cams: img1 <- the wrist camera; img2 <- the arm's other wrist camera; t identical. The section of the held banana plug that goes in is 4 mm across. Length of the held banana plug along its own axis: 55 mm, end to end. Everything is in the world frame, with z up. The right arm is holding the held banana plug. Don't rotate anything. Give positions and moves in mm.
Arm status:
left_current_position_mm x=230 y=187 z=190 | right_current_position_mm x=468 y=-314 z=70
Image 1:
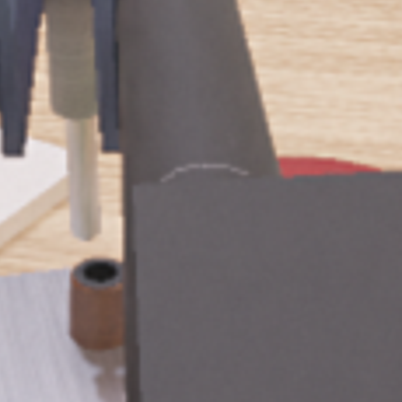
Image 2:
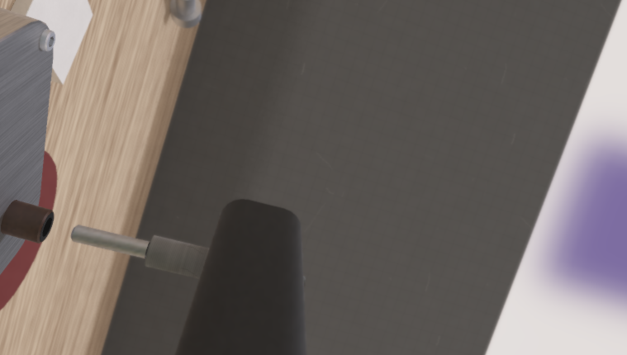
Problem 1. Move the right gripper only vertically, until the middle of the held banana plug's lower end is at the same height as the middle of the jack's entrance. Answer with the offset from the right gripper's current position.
x=0 y=0 z=-7
